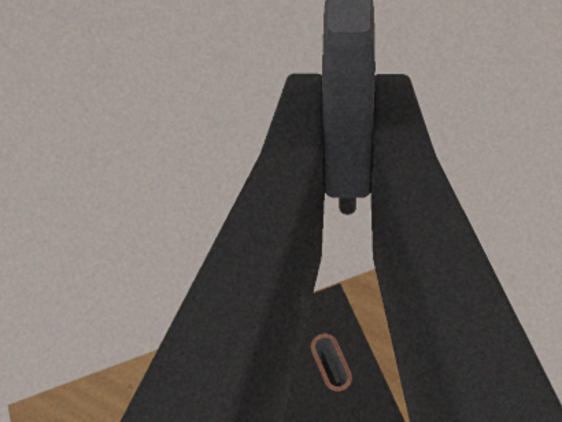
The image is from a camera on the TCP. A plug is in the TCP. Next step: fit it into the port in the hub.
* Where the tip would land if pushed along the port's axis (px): [346, 306]
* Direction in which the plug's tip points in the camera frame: [-0.02, 0.72, 0.70]
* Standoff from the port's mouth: 3.18 cm
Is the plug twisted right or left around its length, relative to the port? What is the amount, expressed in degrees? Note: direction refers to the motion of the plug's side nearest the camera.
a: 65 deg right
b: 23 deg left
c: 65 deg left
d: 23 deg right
b
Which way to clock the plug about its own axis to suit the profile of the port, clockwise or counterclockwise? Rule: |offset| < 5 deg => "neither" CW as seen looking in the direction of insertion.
Counterclockwise
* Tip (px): [347, 192]
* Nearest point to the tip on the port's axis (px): [329, 250]
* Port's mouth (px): [331, 362]
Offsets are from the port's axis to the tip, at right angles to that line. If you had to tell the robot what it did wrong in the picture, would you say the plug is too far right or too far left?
I'd say it's too far right.
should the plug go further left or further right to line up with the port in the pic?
further left
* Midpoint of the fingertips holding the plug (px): [348, 128]
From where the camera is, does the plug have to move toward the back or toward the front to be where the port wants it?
front
